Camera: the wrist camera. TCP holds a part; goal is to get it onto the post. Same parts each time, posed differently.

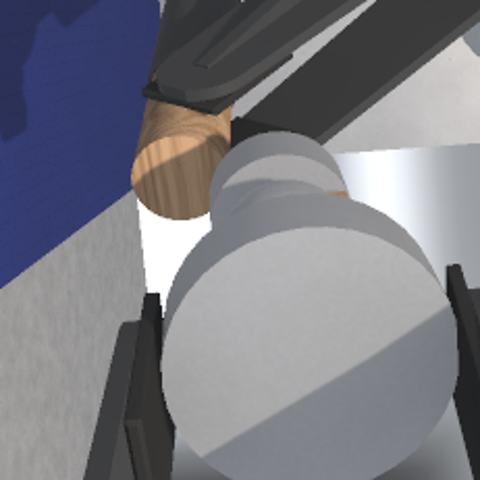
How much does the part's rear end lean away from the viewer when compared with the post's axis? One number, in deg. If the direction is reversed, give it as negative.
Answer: -8
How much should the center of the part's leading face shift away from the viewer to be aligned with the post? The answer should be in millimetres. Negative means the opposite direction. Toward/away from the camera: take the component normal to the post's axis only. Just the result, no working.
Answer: +2.8
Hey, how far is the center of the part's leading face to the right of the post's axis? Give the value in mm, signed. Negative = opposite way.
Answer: +16.6
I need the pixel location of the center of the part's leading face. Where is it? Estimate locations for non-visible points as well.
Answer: (277, 195)

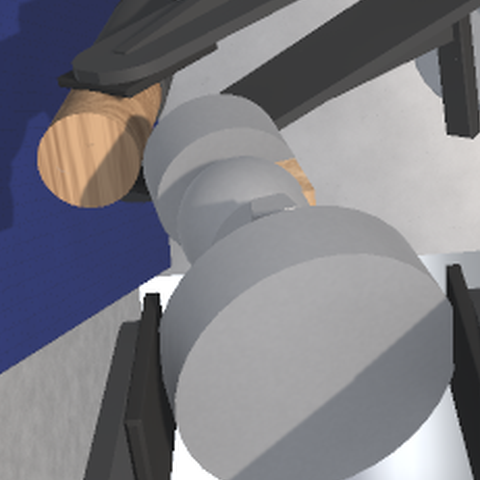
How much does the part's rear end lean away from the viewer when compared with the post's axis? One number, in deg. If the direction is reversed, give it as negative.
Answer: +4
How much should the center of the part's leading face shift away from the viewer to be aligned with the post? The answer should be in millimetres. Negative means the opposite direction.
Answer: +8.8
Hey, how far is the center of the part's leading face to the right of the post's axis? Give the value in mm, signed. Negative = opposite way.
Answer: +18.9
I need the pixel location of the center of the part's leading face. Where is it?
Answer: (212, 156)
